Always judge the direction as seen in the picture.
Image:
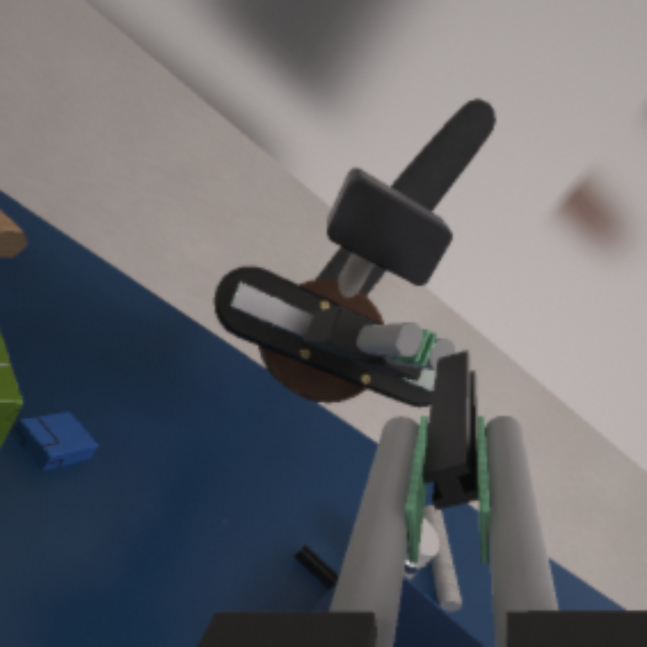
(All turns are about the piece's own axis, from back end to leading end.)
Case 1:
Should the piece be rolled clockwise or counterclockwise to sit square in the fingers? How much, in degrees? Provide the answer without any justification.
Clockwise, 17°
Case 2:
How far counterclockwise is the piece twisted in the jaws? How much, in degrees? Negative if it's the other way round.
17
